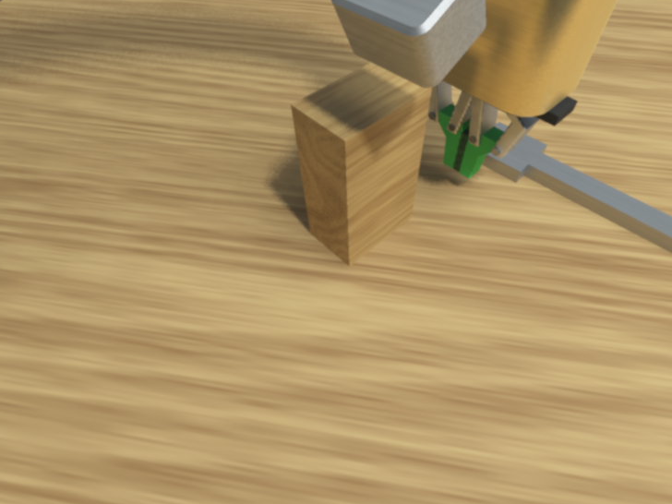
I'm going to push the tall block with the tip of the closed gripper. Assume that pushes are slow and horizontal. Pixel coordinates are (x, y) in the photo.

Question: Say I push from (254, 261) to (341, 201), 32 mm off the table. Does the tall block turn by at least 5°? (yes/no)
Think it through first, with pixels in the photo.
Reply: In the photo, it goes mostly right.
The center of mass is at (362, 171). Projected to the push's height, it's at (362, 186).
The push's line passes through the center of mass.
Pushing right, through the center of mass, slides it with almost no turn.
Answer: no
